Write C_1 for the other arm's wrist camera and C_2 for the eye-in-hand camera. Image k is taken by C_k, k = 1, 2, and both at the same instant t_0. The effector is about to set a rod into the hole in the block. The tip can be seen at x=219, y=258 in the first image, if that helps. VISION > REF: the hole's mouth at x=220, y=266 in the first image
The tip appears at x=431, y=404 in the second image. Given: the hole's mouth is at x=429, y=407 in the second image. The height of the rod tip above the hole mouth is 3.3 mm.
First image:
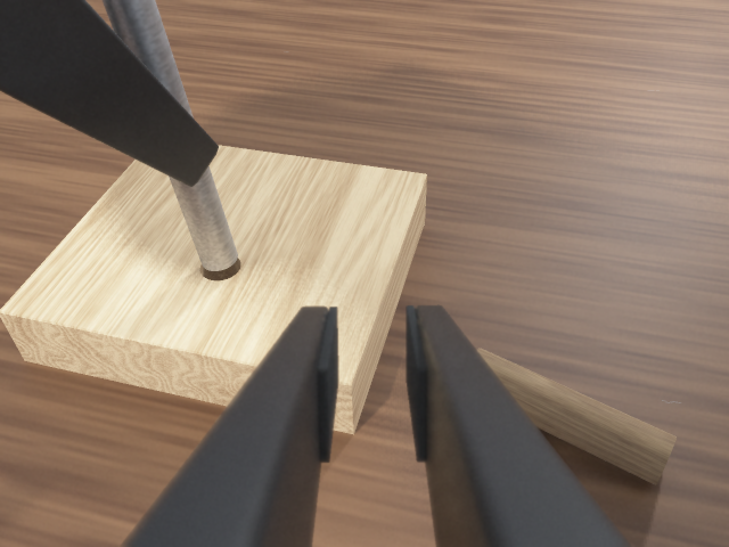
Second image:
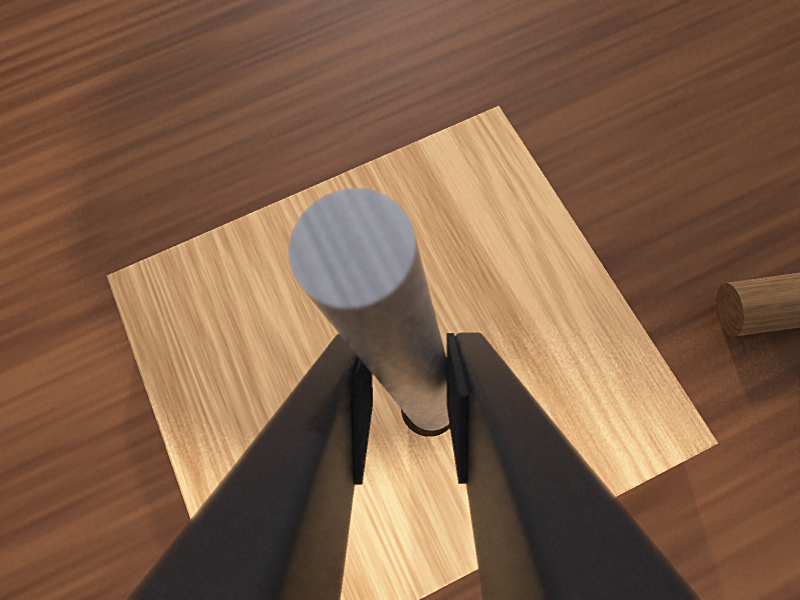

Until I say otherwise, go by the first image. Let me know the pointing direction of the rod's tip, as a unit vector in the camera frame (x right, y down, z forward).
[0.12, 0.73, 0.68]
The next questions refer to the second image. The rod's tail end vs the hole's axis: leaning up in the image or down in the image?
Down
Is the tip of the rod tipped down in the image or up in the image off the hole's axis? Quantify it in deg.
Up, 3°
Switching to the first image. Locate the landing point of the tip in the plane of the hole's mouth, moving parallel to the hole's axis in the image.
x=221, y=267
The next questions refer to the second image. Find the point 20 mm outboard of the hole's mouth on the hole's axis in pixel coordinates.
x=428, y=383
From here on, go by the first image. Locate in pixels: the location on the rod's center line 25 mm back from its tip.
x=194, y=185
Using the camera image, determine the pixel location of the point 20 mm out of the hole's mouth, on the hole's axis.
x=207, y=210
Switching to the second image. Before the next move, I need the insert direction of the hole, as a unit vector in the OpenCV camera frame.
[0.04, 0.35, 0.93]
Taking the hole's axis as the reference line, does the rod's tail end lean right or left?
Left
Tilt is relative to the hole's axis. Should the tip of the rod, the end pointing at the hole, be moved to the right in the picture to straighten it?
No
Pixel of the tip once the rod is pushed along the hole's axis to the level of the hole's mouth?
x=431, y=407
